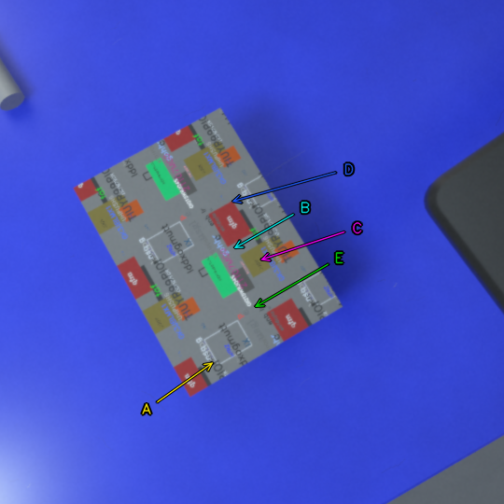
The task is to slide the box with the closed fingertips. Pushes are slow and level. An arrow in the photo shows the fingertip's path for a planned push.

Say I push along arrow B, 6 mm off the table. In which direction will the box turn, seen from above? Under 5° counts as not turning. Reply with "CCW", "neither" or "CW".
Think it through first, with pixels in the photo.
The push goes from (293, 214) to (235, 247).
In the photo, it goes mostly left.
The center of mass is at (205, 255). Projected to the push's height, it's at (204, 261).
The push's line passes through the center of mass.
Pushing left, through the center of mass, slides it with almost no turn.
Answer: neither
